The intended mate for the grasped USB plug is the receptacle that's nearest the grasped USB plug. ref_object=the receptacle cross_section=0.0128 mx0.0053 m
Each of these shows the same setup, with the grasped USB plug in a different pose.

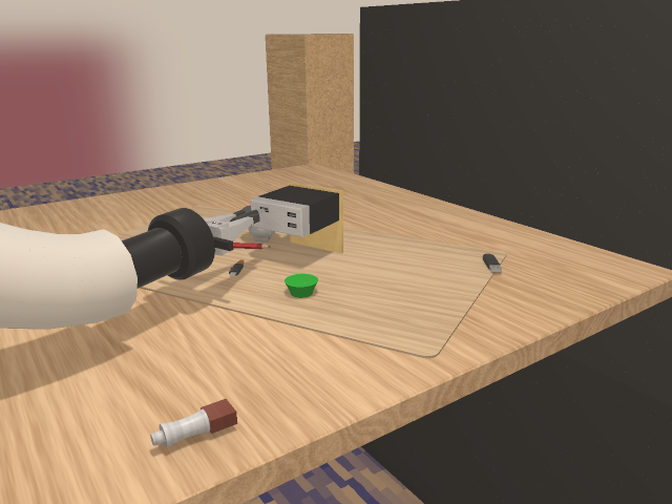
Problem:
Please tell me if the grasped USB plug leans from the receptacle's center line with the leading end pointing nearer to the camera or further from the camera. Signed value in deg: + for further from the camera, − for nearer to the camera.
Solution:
-0.5
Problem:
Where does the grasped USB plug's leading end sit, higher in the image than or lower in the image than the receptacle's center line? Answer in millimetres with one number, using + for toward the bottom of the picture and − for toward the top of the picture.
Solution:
0
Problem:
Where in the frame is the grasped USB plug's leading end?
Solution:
(261, 210)
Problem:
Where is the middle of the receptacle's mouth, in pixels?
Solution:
(264, 209)
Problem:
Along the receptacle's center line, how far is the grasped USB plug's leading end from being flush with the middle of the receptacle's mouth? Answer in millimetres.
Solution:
6 mm

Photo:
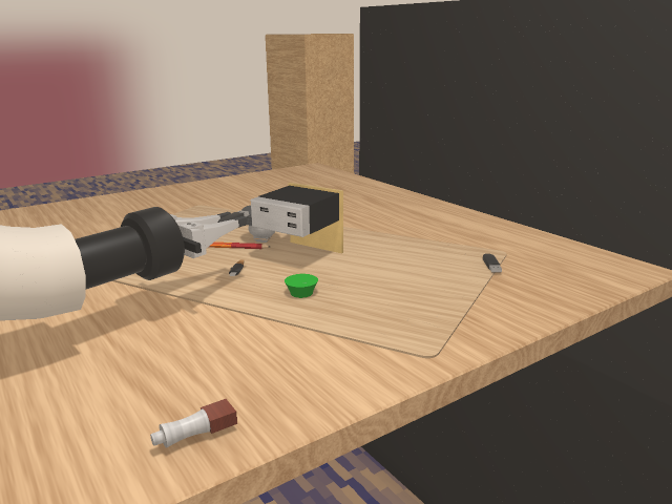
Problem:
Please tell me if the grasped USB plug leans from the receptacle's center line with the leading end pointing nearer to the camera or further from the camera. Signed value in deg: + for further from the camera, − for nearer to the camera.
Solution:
9.7
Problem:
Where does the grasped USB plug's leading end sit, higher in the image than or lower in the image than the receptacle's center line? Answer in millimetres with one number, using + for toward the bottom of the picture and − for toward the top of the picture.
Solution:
-5
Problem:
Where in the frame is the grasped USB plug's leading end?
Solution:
(244, 212)
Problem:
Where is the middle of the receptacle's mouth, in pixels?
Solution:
(264, 209)
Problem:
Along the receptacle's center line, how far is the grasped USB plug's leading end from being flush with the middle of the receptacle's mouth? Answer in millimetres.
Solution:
31 mm

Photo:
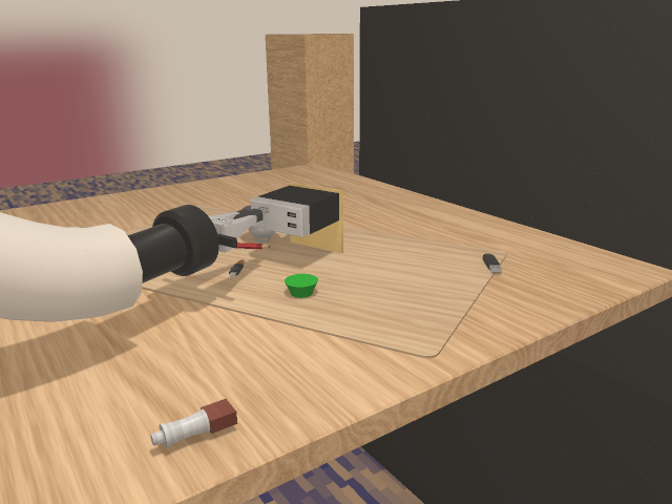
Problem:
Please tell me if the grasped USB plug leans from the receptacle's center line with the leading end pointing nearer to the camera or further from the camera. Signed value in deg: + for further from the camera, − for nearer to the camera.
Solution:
0.0
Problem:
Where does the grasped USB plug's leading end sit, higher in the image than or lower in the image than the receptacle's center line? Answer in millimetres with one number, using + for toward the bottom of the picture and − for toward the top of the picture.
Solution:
0
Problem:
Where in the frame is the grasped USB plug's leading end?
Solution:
(264, 209)
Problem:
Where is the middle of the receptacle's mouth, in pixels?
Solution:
(264, 209)
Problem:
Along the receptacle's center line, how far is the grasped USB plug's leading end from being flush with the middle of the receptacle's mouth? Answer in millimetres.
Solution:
0 mm

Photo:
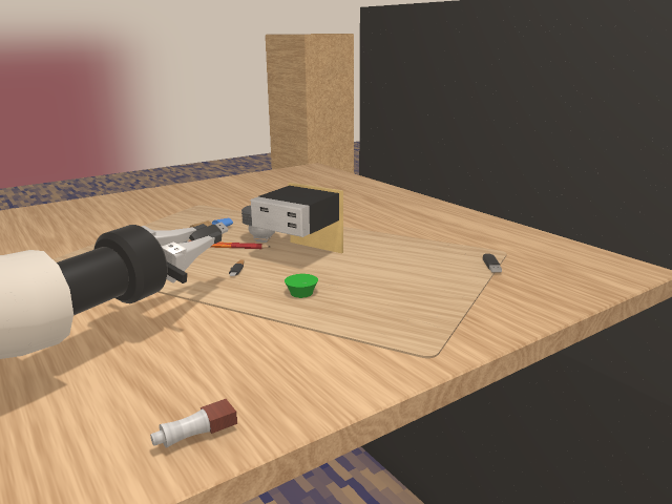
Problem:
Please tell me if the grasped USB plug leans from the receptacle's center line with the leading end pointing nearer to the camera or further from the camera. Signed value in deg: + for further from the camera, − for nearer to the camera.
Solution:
0.3
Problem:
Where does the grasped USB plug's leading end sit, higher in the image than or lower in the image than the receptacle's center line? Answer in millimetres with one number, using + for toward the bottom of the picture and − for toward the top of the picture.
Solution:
2
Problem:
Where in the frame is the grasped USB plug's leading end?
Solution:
(224, 226)
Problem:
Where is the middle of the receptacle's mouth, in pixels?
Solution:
(264, 209)
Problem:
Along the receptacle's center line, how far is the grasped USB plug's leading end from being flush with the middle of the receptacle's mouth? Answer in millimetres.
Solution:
70 mm

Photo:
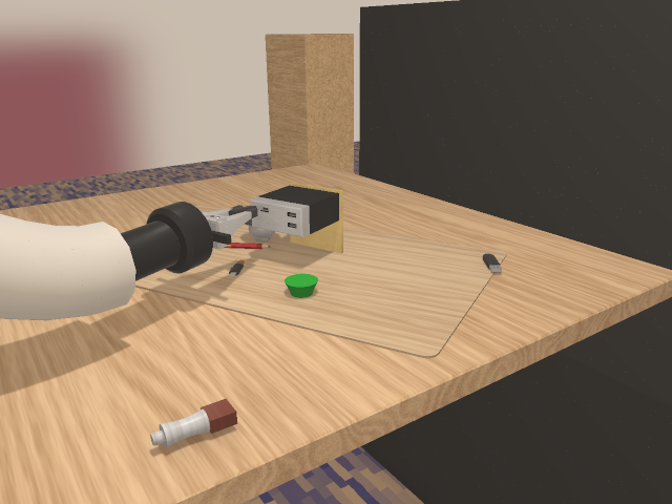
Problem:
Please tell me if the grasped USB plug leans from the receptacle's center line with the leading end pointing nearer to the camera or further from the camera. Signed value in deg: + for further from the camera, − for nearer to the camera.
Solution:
2.5
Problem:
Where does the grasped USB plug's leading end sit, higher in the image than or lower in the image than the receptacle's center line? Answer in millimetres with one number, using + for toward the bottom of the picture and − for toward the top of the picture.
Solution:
-4
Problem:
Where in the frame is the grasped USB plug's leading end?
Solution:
(259, 207)
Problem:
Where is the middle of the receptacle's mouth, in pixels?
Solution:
(264, 209)
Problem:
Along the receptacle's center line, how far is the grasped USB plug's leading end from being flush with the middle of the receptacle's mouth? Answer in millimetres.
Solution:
3 mm
